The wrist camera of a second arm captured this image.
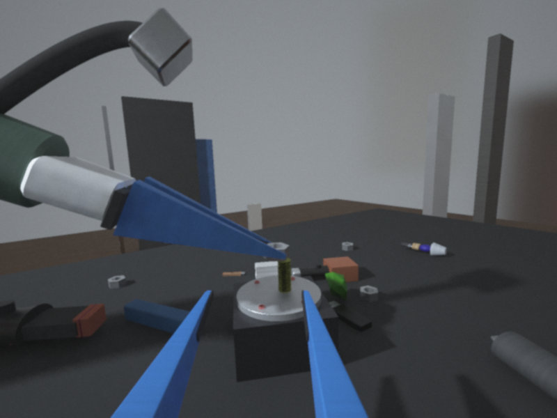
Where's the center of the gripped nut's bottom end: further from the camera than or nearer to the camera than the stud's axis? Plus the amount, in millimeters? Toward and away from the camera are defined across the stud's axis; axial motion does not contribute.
Can't tell exactly from this view: somewhere between 5 mm nearer and 6 mm further. A closer look or another angle would help.
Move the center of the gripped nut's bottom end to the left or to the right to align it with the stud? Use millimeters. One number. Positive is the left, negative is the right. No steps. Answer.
-6
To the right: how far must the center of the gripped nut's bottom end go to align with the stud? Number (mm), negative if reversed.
6
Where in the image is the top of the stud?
(284, 259)
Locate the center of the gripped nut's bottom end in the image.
(276, 257)
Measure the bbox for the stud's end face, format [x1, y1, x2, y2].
[277, 257, 290, 262]
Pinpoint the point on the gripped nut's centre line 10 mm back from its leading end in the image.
(276, 246)
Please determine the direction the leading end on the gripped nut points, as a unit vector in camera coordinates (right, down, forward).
[0.00, 0.99, 0.17]
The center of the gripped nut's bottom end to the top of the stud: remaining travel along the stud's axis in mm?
3 mm
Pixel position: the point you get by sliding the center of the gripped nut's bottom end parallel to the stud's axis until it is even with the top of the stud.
(276, 260)
